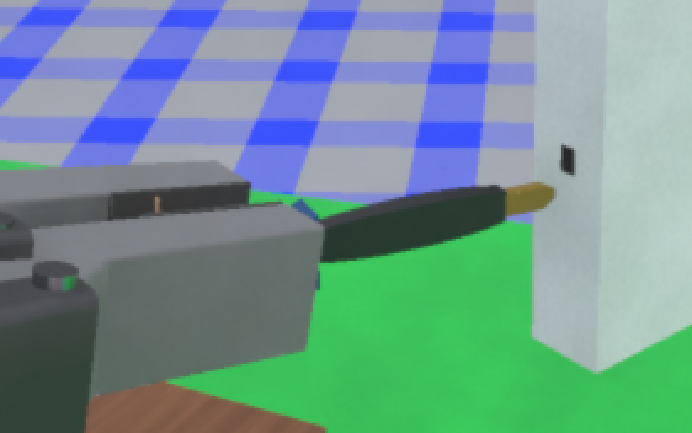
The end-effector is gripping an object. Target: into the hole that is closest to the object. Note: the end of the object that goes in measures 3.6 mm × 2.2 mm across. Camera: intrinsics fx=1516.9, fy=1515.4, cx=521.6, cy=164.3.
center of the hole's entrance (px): (568, 160)
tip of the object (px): (553, 192)
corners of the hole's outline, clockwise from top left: (561, 144), (574, 150), (574, 175), (561, 169)
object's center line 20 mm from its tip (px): (431, 218)
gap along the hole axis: 2.9 mm
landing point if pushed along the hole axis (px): (567, 186)
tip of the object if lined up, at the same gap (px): (553, 165)
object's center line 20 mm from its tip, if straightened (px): (448, 235)

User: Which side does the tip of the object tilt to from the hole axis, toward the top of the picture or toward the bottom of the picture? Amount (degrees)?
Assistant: 9° down

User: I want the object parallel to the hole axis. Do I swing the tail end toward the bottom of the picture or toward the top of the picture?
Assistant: down

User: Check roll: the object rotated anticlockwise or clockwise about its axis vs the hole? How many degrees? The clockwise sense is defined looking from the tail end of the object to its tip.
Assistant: Hard to tell from this view: somewhere between 15° clockwise and 22° anticlockwise. I'd look again from closer, or from another side.

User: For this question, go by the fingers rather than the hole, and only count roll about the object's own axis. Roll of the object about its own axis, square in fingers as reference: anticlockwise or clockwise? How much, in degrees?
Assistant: Hard to tell from this view: probably between 15° clockwise and 22° anticlockwise. I'd look again from closer, or from another side.

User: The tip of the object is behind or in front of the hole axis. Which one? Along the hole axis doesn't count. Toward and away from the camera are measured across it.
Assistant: behind

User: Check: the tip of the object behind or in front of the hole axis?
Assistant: behind

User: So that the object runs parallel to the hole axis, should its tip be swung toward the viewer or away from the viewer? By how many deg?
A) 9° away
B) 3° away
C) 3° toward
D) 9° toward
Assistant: A

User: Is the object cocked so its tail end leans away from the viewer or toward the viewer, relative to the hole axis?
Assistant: away

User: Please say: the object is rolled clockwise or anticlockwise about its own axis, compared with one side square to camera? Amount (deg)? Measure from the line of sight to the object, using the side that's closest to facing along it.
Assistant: Can't tell exactly from this view: probably between 61° clockwise and 24° clockwise. I'd look again from closer, or from another side.
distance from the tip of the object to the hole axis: 4.3 mm
